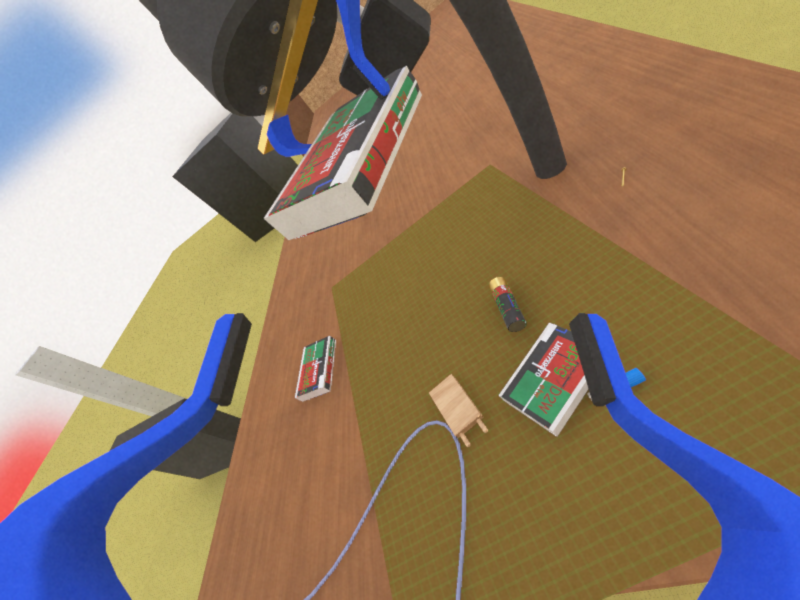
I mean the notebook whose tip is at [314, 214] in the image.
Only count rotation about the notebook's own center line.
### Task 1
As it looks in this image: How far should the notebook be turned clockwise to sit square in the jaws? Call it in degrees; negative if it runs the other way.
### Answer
-24.7
